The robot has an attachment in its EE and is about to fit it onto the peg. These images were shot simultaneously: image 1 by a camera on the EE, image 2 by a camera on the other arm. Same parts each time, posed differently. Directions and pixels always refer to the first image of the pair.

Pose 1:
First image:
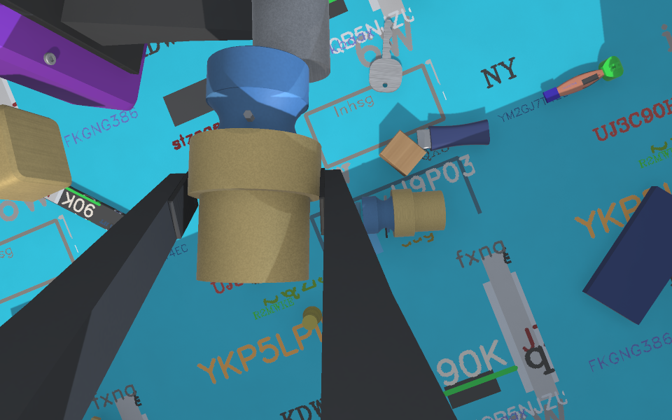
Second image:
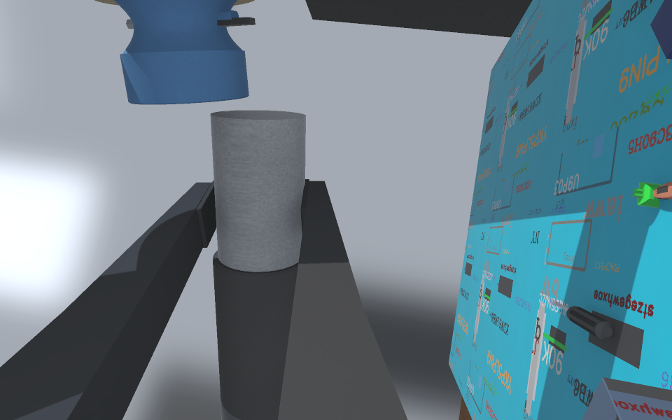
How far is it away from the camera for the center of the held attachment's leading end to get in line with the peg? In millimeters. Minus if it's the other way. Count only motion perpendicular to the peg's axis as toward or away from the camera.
13.8
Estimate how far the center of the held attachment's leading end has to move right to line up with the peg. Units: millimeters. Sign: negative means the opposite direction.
10.1
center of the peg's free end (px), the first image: (292, 72)
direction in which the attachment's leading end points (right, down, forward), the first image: [0.01, -1.00, 0.09]

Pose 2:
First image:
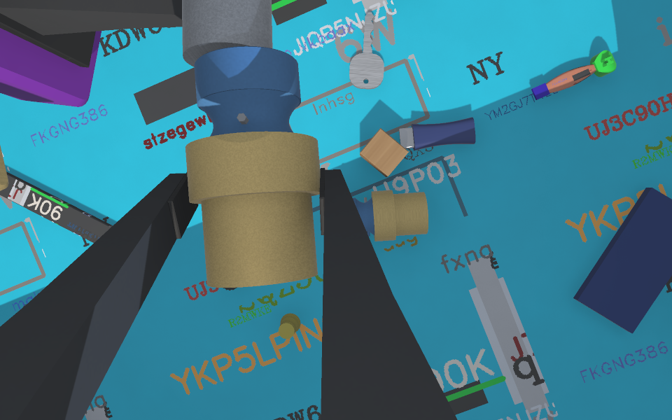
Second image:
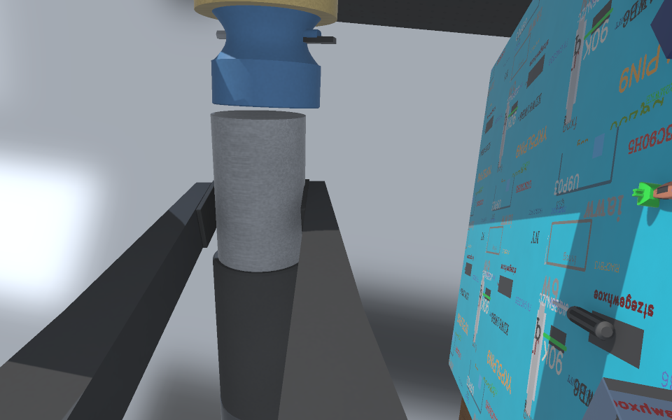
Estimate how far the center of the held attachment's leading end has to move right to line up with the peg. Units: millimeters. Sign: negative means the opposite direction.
-5.1
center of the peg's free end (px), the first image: (228, 60)
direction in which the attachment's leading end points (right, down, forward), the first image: [-0.08, -1.00, 0.03]
